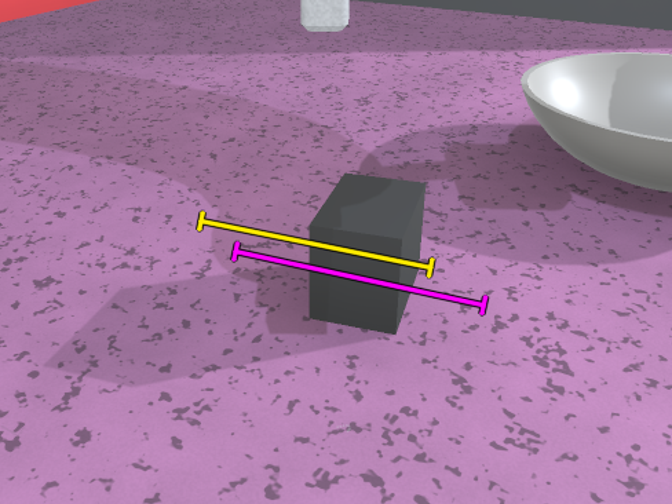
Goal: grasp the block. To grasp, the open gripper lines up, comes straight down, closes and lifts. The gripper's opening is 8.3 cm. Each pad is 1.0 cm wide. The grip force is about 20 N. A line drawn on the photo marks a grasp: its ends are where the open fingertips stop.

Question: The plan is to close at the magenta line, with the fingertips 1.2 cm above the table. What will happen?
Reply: It's held firmly, and lifts cleanly.
